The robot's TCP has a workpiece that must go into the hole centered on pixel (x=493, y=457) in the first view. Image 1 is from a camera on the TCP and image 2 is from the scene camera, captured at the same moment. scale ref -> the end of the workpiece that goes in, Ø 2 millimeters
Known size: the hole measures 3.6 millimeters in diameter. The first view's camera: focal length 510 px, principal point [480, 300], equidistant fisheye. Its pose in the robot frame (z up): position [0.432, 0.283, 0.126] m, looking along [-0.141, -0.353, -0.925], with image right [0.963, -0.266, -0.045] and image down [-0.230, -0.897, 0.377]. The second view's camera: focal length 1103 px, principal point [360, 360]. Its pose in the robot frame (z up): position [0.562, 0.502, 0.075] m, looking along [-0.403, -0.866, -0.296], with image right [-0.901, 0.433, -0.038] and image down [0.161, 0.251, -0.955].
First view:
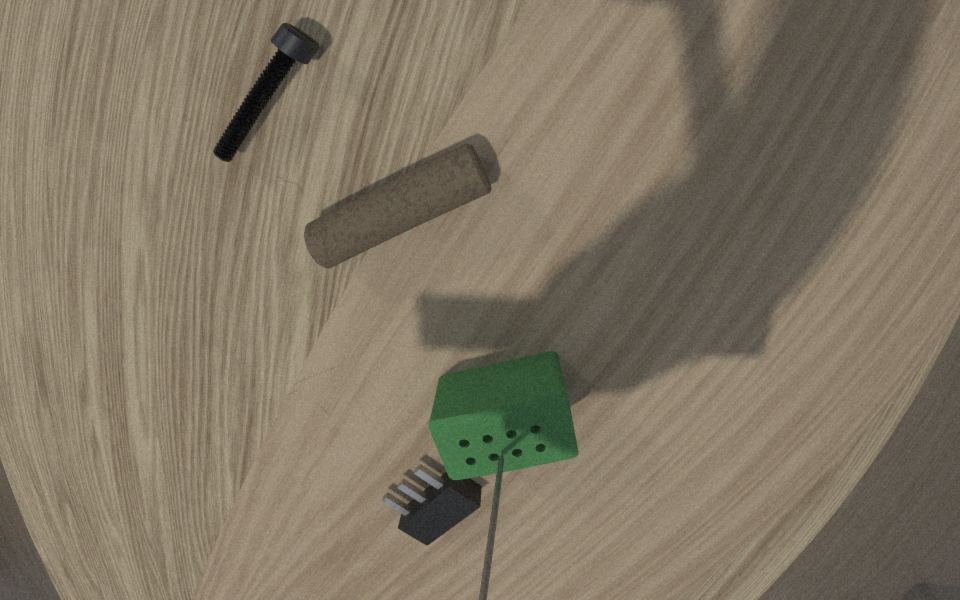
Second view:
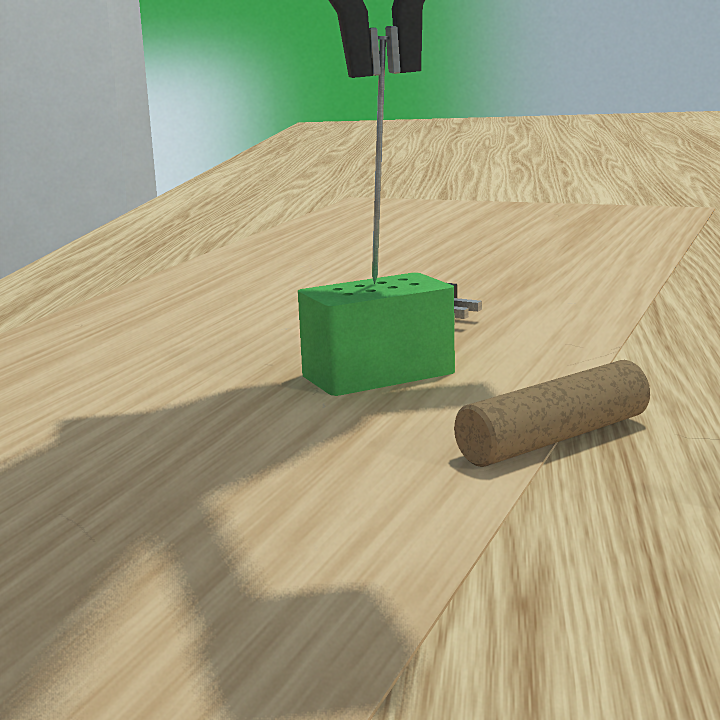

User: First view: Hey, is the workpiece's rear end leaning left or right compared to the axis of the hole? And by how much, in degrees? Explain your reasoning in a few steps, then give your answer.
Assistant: Leading end at [502, 453]
50 mm back along its center line: [487, 568]
If it were straight, that would be at [499, 569]
The difference has a component of 12.9 px left
At about 3.77 px/mm, that's 12.9 / 3.77 = 3.4 mm
Its rear end leans asin(3.4 / 50) = 4° that way, so its leading end points right
Answer: left, 4°
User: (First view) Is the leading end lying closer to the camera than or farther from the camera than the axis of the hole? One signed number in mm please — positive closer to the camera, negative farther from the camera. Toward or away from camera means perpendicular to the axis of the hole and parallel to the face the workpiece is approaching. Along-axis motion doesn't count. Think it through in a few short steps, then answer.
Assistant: The first view: leading end at [502, 453], hole at [493, 457]
The second view: leading end at [374, 284], hole at [381, 282]
Let g be the gap along the axis, d the offset away from the first view's camera, and s the offset to the right in the first view
s ≈ 2.8 mm
In the first view it looks -1.3 mm out along the axis: 0.64 g + 0.77 d - 0.01 s = -1.3
In the second view it looks -0.4 mm out along the axis: 0.97 g + 0.22 d - 0.04 s = -0.4
Solving: g = 0.1 mm, d = -1.7 mm
Answer: 1.7
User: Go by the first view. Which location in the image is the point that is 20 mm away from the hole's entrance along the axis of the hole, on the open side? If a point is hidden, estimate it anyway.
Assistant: [492, 497]
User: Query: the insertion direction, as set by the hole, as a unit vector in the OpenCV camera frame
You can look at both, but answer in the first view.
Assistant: [0.04, -0.38, 0.93]
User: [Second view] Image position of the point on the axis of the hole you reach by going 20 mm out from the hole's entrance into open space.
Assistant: [379, 224]
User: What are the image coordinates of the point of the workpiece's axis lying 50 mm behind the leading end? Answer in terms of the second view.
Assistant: [379, 133]
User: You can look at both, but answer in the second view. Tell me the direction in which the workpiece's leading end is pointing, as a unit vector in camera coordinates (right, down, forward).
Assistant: [-0.03, 0.96, 0.29]
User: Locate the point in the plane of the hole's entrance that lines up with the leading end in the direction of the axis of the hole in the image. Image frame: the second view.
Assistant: [374, 284]
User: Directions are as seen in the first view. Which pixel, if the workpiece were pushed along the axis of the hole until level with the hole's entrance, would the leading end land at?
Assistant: [502, 453]
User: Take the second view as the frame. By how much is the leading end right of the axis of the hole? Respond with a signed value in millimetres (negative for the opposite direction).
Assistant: -2.4
